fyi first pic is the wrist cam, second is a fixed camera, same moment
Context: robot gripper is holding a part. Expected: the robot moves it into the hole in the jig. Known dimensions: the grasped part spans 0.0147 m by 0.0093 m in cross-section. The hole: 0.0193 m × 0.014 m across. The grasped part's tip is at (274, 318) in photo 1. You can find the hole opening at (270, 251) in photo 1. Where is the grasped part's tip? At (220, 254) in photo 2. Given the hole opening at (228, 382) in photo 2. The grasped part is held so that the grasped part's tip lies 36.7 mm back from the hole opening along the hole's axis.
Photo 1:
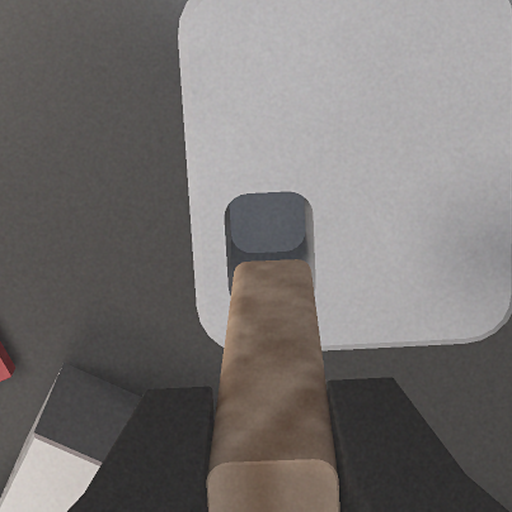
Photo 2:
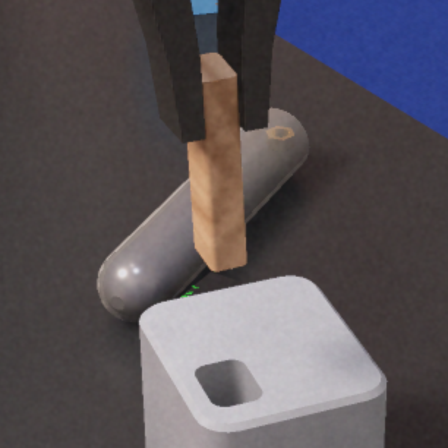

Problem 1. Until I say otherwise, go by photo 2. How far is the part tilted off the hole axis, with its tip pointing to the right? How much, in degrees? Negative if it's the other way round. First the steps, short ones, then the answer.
Tip at (220, 254)
50 mm back along its center line: (208, 67)
If it were straight, that would be at (216, 69)
The difference has a component of 7.8 px to the left
At about 4.35 px/mm, that's 7.8 / 4.35 = 1.8 mm
Its tail end leans asin(1.8 / 50) = 2° that way, so its tip points to the right
Final answer: 2

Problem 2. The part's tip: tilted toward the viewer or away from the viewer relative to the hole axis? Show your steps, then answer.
If it were straight, the part would be seen about 58° from end-on
It's seen about 59° from end-on
Its tail end leans 59 - 58 = 1° away from the viewer, so its tip points toward the viewer
Final answer: Toward

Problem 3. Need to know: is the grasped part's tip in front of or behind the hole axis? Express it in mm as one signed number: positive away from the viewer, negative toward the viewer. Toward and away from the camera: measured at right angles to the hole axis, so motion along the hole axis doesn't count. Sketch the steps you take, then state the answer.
Photo 2: tip at (220, 254), hole at (228, 382)
Photo 1: tip at (274, 318), hole at (270, 251)
Let g be the gap along the axis, d the offset away from photo 2's camera, and s the offset to the right in photo 2
s ≈ -1.3 mm
In photo 2 it looks 31.5 mm out along the axis: 0.81 g + 0.59 d = 31.5
In photo 1 it looks 8.1 mm out along the axis: 0.31 g - 0.89 d + 0.34 s = 8.1
Solving: g = 36.6 mm, d = 3.1 mm
Final answer: 3.1

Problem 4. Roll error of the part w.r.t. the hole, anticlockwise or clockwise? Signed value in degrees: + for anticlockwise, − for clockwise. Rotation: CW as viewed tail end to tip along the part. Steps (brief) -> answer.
Across its tip, its midline runs from (202, 258) to (238, 250)
Matched to the hole, that would run from (202, 258) to (238, 250)
So it's rolled about 0°
Final answer: 0
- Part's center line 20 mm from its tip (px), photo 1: (275, 385)
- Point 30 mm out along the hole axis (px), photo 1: (275, 323)
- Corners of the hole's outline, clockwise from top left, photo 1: (222, 194), (312, 190), (316, 306), (229, 310)
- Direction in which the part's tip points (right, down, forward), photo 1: [0.02, -0.19, 0.98]
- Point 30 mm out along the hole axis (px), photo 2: (226, 284)
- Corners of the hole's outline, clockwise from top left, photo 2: (190, 368), (240, 356), (267, 398), (215, 410)
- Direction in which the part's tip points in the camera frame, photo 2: [0.03, 0.81, 0.58]
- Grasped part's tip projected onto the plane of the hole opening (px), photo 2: (223, 375)
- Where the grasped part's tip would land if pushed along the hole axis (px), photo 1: (268, 230)

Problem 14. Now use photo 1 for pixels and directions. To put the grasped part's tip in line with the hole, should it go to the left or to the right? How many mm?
0.1 mm right
